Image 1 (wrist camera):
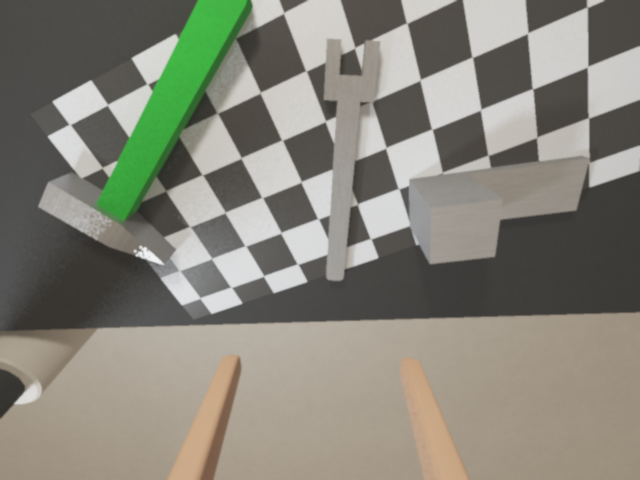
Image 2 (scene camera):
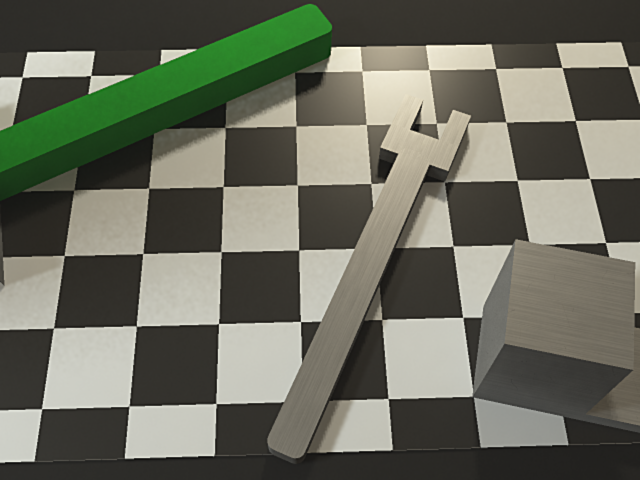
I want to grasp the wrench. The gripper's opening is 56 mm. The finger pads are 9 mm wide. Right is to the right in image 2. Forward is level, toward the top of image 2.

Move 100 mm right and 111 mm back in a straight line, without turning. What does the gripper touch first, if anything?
Nothing
